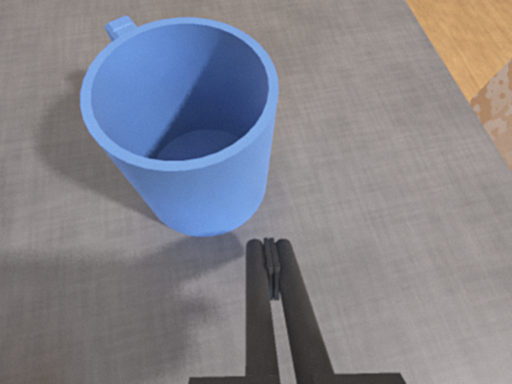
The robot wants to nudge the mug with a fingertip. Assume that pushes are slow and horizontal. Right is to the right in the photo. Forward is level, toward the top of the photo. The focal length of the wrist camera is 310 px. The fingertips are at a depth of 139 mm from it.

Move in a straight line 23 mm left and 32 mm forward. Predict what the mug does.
It slides along with almost no turn.

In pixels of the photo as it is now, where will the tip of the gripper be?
[221, 186]

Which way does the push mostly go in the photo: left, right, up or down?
up

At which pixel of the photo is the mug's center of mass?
[191, 140]

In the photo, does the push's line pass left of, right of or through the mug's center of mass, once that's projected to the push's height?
Through it
